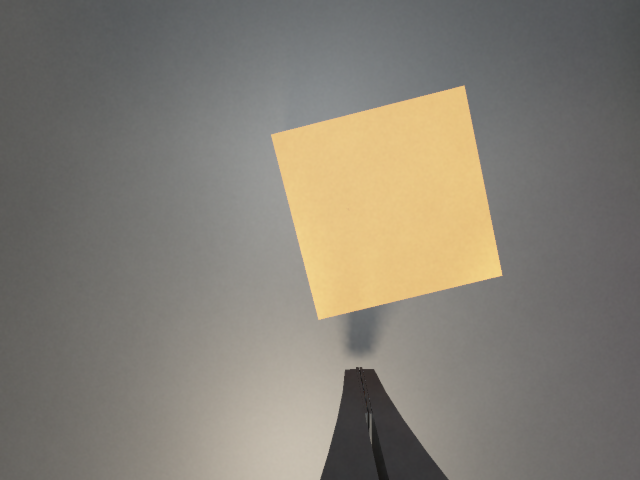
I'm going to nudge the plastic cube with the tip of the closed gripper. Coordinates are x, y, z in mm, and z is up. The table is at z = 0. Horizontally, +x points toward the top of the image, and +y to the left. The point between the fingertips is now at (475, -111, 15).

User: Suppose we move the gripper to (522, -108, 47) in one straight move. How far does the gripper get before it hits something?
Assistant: About 27 mm
